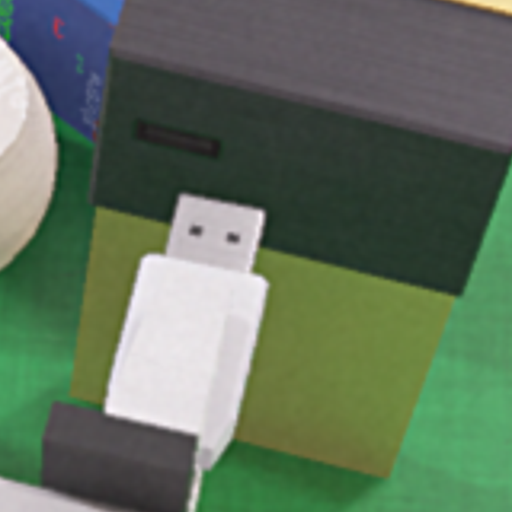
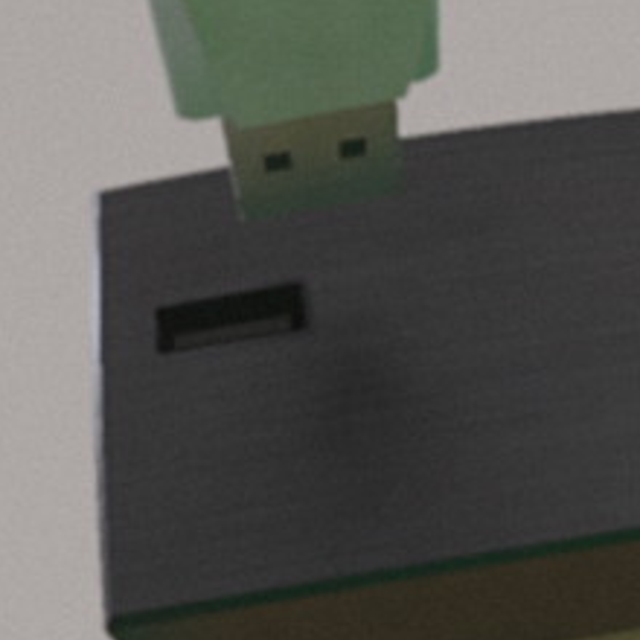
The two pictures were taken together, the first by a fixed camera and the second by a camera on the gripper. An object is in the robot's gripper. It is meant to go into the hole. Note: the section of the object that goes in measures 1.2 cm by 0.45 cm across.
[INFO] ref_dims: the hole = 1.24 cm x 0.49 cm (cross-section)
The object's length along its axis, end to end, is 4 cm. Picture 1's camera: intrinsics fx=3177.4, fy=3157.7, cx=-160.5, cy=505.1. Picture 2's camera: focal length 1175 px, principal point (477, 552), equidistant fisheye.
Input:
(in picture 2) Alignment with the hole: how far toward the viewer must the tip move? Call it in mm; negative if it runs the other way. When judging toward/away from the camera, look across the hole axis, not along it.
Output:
1
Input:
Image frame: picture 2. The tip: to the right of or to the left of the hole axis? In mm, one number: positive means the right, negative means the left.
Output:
9
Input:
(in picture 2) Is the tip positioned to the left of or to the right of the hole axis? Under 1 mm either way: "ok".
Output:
right
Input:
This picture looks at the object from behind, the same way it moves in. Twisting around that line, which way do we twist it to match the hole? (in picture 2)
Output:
Clockwise.
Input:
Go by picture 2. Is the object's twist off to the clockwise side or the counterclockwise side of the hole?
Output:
counterclockwise
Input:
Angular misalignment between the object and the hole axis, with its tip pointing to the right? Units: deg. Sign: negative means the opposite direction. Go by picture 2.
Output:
-2
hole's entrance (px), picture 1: (177, 139)
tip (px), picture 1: (221, 210)
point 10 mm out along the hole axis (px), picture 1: (161, 196)
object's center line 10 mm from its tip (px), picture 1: (207, 268)
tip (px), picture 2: (318, 188)
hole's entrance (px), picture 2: (229, 318)
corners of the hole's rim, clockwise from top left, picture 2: (154, 307), (301, 281), (307, 329), (156, 356)
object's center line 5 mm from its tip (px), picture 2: (311, 140)
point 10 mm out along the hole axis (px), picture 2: (205, 242)
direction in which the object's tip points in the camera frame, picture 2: [-0.01, 0.44, 0.90]
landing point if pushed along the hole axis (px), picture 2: (334, 277)
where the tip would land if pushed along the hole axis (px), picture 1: (239, 146)
